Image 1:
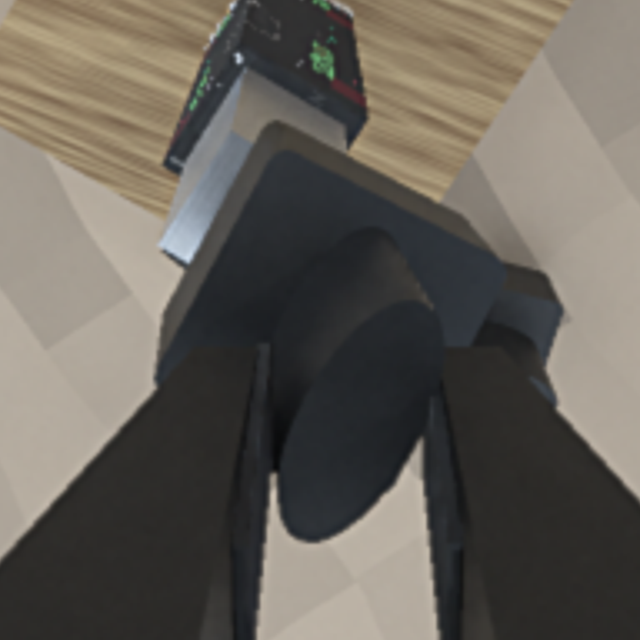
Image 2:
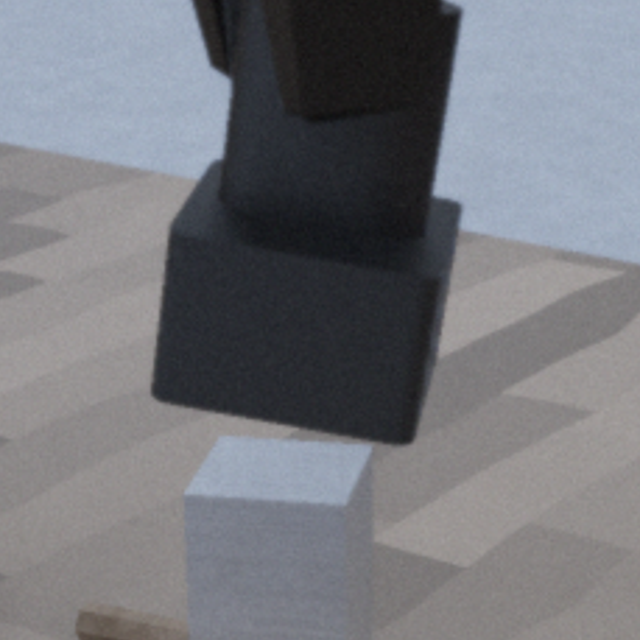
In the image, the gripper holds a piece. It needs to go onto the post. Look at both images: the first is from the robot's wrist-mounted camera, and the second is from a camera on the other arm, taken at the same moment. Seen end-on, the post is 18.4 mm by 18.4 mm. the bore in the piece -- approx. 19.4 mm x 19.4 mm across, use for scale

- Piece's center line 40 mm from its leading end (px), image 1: (358,410)

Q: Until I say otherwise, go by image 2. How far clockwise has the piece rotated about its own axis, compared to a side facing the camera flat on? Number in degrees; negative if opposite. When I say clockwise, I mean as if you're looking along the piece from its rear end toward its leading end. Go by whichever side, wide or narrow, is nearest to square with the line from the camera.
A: +5
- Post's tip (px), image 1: (254,223)

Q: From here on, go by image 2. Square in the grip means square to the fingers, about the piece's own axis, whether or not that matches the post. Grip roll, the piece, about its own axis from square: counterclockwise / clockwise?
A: Clockwise

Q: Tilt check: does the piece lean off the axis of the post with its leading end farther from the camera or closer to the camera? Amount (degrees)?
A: Farther, 2°

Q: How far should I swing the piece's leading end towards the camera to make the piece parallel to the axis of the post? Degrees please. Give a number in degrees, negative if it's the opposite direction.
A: +2
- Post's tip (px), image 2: (280,469)
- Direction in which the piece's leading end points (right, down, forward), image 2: [-0.14, 0.88, 0.46]
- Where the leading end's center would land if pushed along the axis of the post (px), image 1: (316,228)
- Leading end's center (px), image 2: (298,378)
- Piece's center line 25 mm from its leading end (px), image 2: (330,156)
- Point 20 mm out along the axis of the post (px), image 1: (246,289)
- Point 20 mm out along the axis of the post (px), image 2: (278,300)

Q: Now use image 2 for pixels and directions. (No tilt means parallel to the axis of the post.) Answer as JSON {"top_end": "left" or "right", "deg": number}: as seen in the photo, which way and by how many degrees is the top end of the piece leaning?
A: {"top_end": "right", "deg": 8}

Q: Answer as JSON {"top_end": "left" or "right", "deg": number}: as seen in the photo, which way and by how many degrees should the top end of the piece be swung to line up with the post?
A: {"top_end": "left", "deg": 8}
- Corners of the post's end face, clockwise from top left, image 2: (220,435), (373,445), (345,504), (183,493)
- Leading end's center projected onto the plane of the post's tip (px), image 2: (299,495)
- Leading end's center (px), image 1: (317,271)

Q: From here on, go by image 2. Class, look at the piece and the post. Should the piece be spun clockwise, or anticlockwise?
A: clockwise

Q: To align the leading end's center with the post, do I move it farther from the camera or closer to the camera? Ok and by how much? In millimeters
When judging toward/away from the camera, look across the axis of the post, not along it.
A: Farther, 8 mm

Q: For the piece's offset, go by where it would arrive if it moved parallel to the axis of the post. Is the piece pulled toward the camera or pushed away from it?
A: pulled
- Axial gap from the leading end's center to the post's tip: 14 mm
